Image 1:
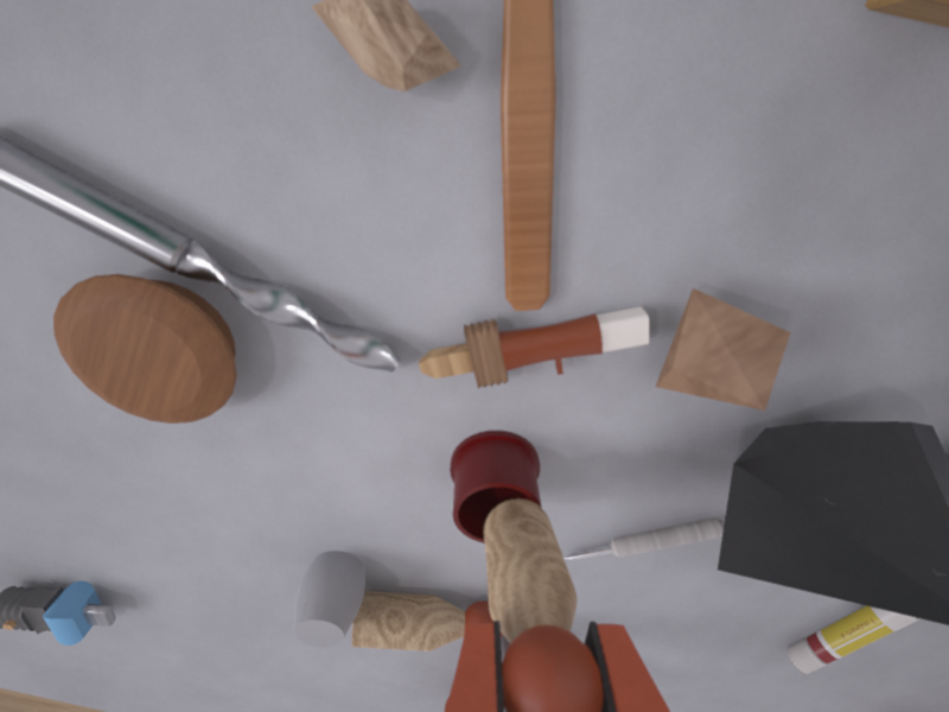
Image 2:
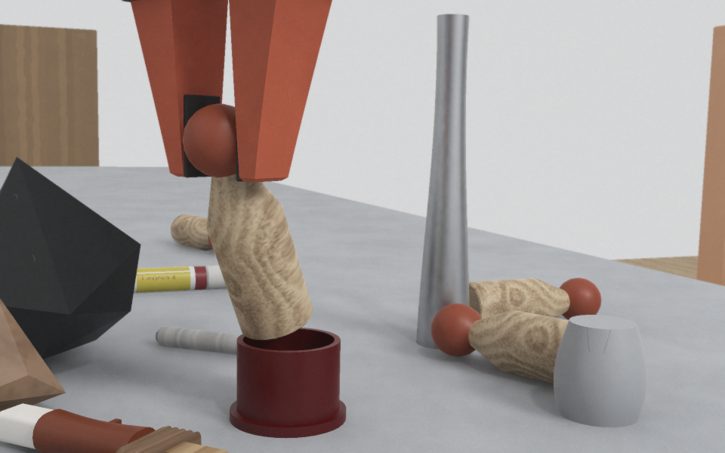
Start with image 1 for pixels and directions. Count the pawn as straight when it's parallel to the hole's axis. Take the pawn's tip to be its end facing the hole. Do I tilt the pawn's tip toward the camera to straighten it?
Yes.

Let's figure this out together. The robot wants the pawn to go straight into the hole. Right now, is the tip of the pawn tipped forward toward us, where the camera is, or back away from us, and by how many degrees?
Back away from us, 23 degrees.

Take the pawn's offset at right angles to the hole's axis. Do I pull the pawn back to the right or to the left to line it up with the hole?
left

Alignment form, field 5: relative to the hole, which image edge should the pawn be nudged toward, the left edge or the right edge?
Left edge

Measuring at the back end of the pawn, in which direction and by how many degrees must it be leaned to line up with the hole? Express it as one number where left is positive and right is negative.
+3°

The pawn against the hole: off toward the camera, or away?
away
